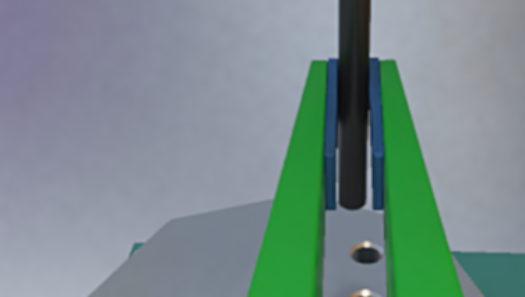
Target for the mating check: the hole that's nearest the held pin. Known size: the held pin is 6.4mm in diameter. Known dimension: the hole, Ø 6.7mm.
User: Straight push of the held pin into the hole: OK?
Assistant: Not yet. Tilt the held pin's tail end 4° farther from the camera, pivoting on its leading end. Shift the held pin 3.3 mm right and 0.9 mm farther from the camera. Then guide it straight in.
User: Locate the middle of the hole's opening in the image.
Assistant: (366, 253)
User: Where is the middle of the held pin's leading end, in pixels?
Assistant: (352, 204)
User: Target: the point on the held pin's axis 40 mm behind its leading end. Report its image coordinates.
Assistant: (354, 45)
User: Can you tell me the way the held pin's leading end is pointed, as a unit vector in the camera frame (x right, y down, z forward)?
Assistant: [0.00, 0.85, 0.52]
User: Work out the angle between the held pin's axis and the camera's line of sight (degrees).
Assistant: 51°
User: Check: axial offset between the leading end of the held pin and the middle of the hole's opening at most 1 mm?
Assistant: no
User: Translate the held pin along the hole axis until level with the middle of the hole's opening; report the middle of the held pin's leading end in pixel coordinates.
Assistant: (351, 255)
